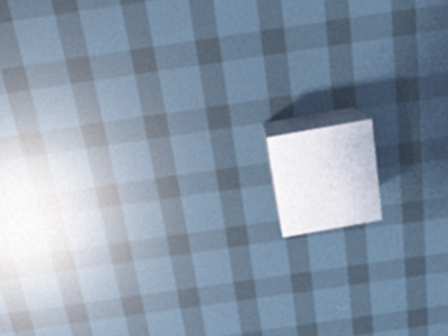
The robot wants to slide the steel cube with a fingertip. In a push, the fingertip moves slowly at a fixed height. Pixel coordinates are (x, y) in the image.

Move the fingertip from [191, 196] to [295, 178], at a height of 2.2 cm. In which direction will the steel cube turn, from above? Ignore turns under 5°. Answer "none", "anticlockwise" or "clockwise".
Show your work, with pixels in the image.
In the image, it goes mostly right.
The center of mass is at [319, 169]. Projected to the push's height, it's at [321, 173].
The push's line passes through the center of mass.
Pushing right, through the center of mass, slides it with almost no turn.
Answer: none
